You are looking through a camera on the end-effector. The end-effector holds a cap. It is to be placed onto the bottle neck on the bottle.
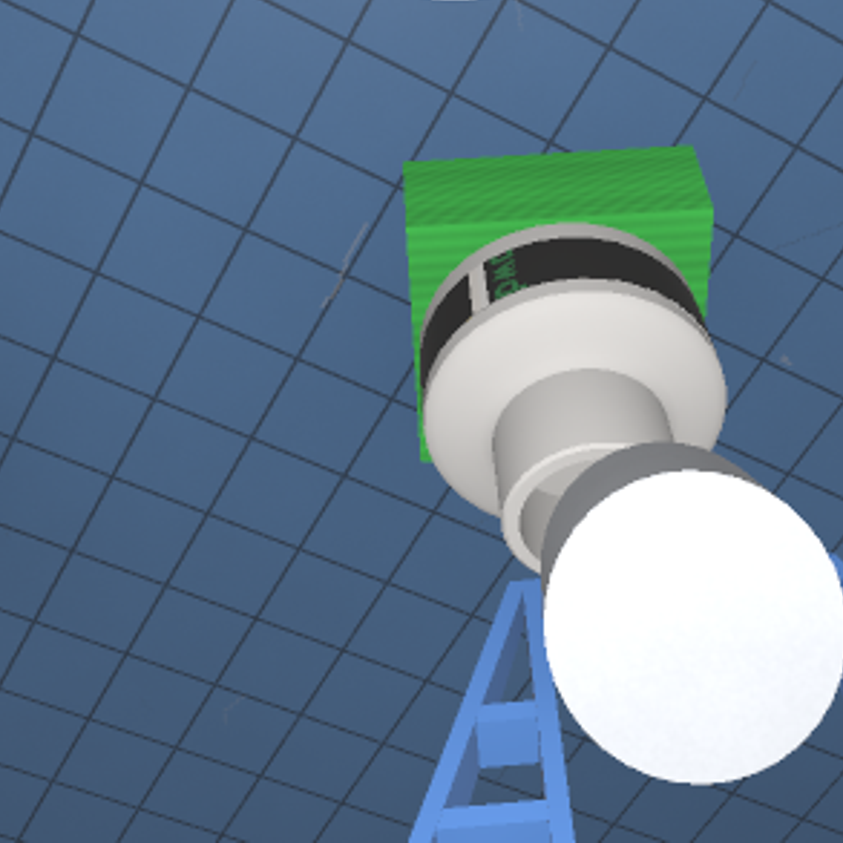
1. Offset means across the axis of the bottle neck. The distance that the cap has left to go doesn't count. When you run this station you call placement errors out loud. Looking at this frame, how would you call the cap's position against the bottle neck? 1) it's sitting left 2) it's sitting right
2
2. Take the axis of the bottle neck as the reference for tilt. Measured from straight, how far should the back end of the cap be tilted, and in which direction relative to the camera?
36°, away from the camera
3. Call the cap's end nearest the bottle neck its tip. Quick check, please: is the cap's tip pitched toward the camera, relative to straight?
No
